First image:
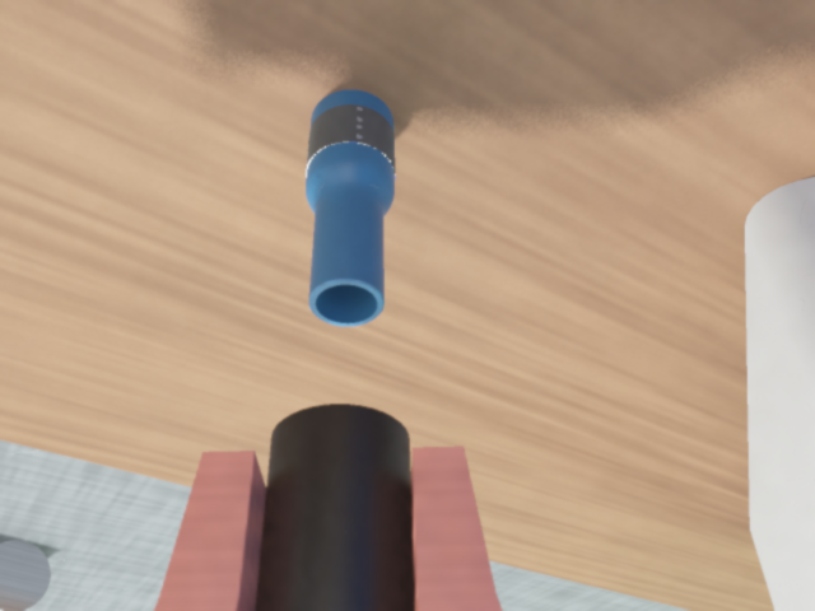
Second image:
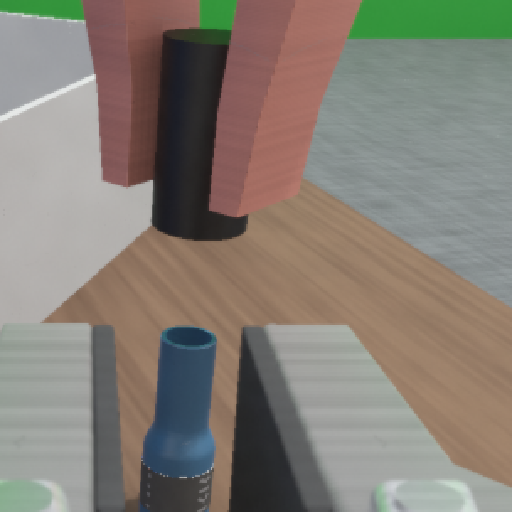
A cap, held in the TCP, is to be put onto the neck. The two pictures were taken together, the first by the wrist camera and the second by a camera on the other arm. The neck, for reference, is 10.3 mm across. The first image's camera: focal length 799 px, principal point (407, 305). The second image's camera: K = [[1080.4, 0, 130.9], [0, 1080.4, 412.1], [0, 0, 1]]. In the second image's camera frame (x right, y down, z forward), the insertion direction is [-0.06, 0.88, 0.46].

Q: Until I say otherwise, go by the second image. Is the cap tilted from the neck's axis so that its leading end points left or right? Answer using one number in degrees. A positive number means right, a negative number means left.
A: 0

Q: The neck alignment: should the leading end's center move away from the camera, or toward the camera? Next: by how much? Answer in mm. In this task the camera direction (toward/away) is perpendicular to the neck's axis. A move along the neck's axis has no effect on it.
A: Away, 0.2 mm

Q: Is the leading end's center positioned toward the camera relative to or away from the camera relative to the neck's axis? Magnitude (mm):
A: Toward, 0.2 mm

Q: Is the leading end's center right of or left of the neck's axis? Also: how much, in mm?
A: 0.0 mm

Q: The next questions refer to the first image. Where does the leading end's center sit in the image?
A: (340, 438)

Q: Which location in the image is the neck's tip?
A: (346, 304)

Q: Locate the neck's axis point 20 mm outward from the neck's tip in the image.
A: (342, 434)

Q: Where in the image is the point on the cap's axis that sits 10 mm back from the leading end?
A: (338, 518)

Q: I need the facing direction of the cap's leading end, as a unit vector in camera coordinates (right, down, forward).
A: [-0.03, -0.78, 0.63]

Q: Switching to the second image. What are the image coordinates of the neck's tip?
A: (188, 336)

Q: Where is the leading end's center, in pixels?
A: (198, 226)

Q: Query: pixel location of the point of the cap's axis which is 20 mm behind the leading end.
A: (208, 107)

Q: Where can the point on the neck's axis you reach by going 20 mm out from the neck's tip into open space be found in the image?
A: (198, 229)

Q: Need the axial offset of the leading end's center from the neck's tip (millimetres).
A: 20.7 mm

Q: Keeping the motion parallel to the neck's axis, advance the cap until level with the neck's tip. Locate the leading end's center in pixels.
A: (188, 336)

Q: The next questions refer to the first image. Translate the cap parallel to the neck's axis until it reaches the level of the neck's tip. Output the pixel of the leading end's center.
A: (345, 303)
